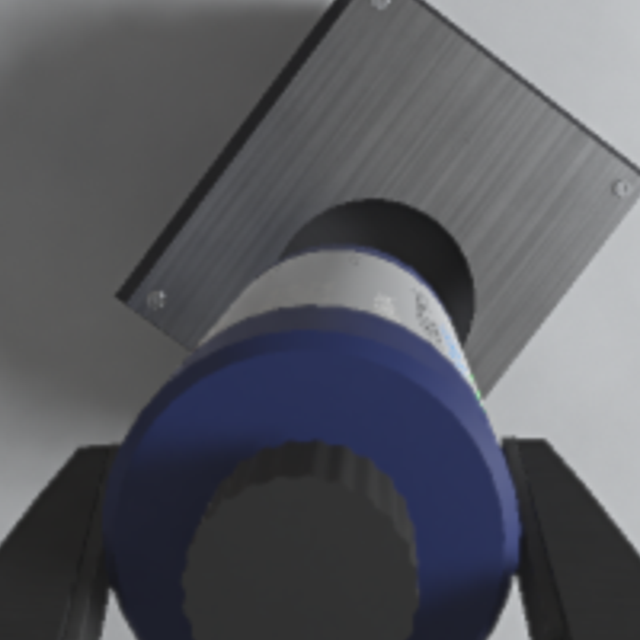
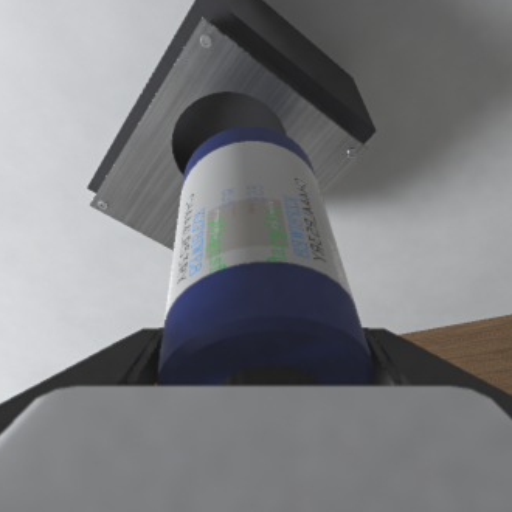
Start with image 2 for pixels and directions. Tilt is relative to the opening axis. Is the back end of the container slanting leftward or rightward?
It slants rightward.
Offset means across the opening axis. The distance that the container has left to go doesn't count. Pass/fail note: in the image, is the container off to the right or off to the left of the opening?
Off to the right
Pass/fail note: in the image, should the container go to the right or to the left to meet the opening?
To the left
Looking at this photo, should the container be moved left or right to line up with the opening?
It should be moved left.
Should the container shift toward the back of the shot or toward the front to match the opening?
Toward the back
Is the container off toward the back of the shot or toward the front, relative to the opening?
Toward the front
